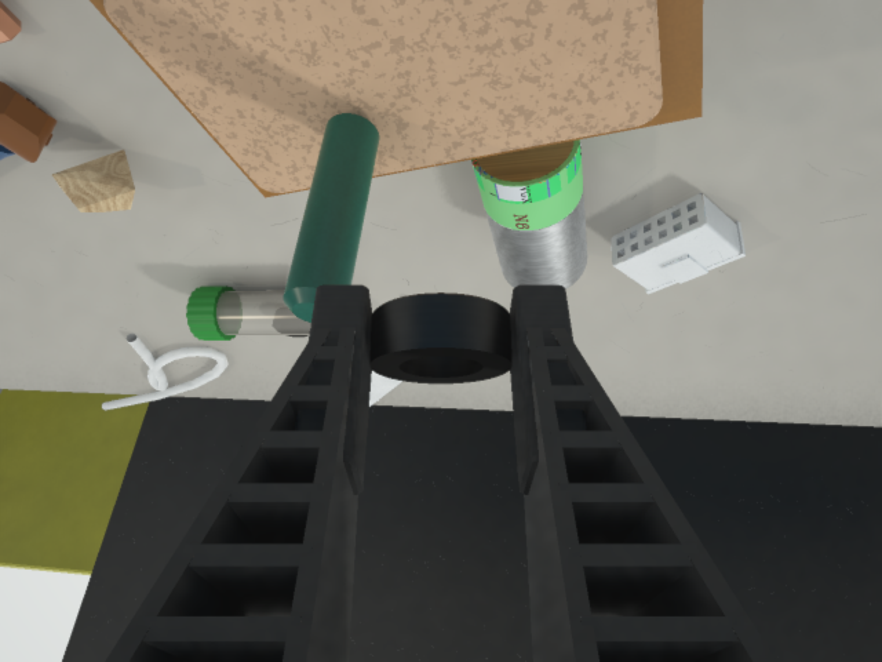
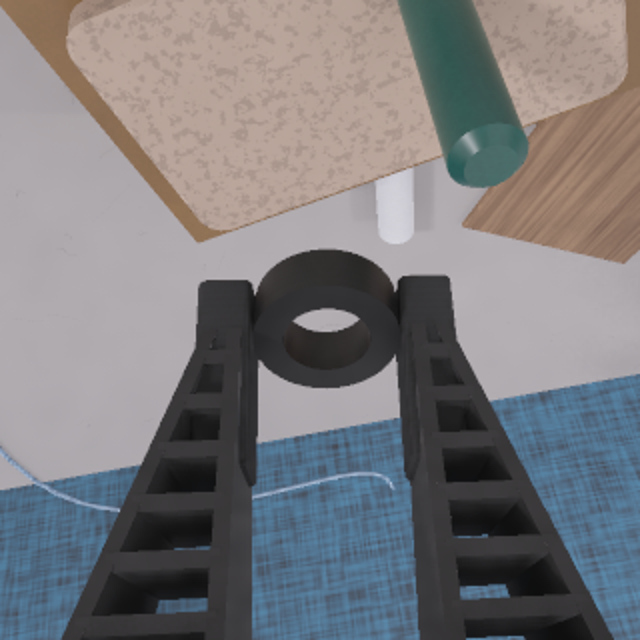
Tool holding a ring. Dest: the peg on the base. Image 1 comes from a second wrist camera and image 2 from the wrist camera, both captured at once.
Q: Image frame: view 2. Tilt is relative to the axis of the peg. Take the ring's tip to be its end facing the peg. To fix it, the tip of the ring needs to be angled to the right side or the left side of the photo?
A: It needs to be angled to the left side.
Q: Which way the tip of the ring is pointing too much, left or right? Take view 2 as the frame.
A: It points too much to the right.
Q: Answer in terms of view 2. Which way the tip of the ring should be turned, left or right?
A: It should be turned to the left.
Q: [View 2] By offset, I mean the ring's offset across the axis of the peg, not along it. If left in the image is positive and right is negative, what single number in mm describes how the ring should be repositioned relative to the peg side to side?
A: -27.0 mm
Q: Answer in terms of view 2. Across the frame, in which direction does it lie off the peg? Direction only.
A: left
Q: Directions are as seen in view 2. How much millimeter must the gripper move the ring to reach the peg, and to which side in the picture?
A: 27.0 mm to the right
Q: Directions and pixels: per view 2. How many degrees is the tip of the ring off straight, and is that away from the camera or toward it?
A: 11°, away from the camera
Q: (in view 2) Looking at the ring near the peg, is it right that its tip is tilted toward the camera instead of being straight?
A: No
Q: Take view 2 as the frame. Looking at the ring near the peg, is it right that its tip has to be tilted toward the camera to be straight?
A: Yes
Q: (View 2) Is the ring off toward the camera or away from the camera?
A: away from the camera
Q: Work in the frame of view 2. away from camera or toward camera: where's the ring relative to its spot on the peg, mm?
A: away from camera, 10.7 mm
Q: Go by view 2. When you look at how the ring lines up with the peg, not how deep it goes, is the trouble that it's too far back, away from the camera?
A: Yes
